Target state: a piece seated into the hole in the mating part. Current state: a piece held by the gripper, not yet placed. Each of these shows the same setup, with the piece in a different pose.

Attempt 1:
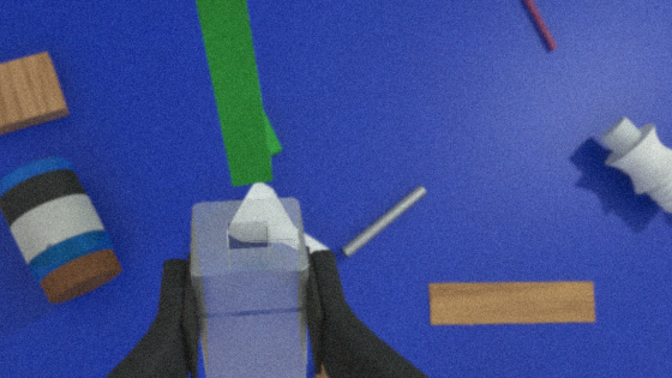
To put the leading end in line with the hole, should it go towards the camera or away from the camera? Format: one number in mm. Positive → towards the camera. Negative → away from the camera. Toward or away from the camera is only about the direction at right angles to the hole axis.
2.0

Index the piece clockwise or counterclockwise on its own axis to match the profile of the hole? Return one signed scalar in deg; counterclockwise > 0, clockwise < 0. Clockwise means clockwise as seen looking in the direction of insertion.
0.0

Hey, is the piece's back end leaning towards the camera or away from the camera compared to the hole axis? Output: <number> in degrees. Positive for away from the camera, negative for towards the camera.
6.1
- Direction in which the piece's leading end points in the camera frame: [0.13, 0.75, 0.64]
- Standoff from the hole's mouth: 12.5 mm

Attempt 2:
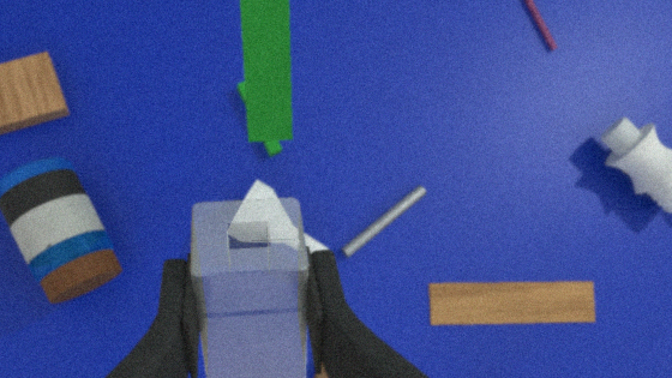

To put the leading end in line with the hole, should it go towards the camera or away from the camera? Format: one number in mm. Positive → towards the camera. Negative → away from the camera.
0.2

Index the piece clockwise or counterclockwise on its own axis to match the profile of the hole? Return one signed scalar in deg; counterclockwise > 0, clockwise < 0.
0.0

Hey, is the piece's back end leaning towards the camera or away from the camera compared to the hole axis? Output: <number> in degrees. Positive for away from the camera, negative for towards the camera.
13.4
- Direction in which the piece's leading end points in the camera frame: [0.03, 0.84, 0.54]
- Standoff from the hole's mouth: 22.0 mm

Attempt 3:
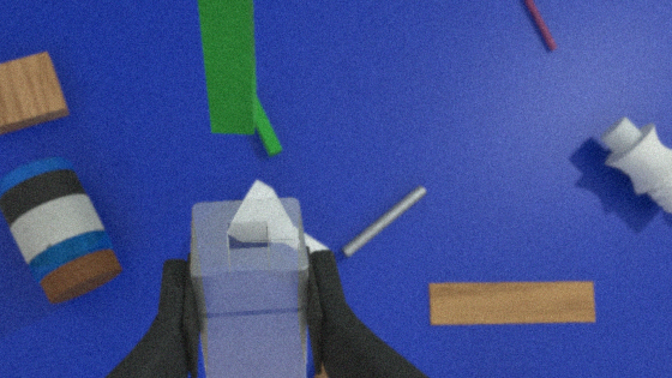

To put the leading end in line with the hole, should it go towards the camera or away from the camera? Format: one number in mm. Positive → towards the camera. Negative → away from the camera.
4.7

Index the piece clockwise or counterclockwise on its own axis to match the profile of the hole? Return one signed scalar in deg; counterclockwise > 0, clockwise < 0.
7.1

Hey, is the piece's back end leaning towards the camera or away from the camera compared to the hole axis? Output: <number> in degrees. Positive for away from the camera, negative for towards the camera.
-8.7
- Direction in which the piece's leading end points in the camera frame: [0.00, 0.58, 0.82]
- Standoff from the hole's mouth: 22.2 mm

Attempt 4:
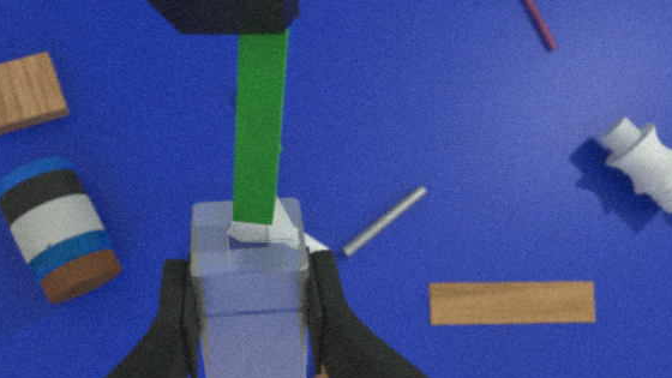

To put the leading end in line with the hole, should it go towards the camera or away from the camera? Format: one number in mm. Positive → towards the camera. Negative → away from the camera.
-1.0

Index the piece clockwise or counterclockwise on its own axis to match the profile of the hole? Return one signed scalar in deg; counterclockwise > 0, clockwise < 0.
8.6

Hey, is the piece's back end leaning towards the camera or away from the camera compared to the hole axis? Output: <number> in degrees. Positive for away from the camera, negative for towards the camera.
9.2
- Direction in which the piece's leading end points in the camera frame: [-0.07, 0.80, 0.59]
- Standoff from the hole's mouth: 5.5 mm

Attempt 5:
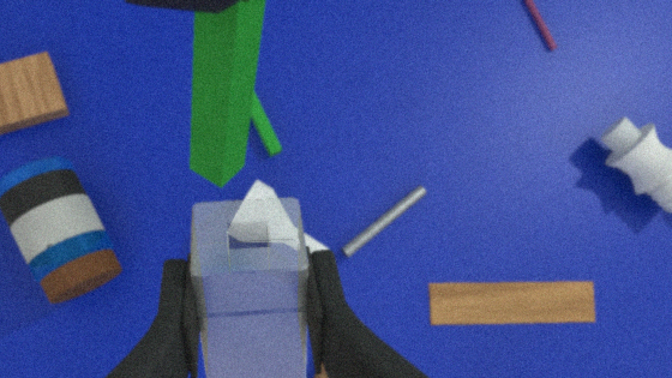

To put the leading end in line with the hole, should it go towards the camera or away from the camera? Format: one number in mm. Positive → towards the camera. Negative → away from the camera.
6.3

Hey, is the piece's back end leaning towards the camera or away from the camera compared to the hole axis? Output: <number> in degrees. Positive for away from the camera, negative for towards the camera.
-13.0
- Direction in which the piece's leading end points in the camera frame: [-0.14, 0.52, 0.84]
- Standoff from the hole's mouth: 11.5 mm

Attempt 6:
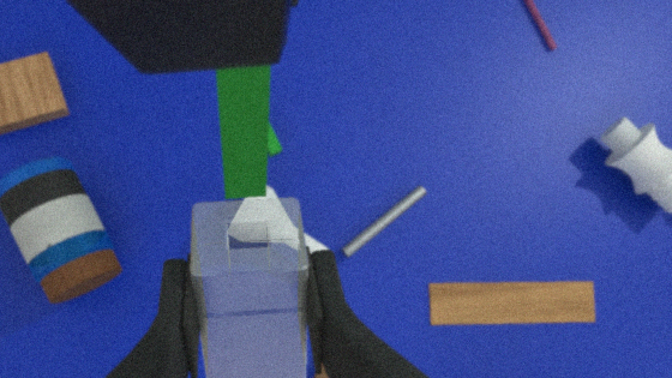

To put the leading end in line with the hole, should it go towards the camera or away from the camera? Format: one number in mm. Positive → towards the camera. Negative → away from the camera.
0.0

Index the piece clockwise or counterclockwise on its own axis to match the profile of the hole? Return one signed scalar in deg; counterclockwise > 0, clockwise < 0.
-1.5

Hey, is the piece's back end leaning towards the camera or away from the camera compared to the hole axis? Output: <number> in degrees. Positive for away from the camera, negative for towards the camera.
-22.1
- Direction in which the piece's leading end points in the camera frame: [-0.04, 0.37, 0.93]
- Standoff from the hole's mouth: 12.6 mm
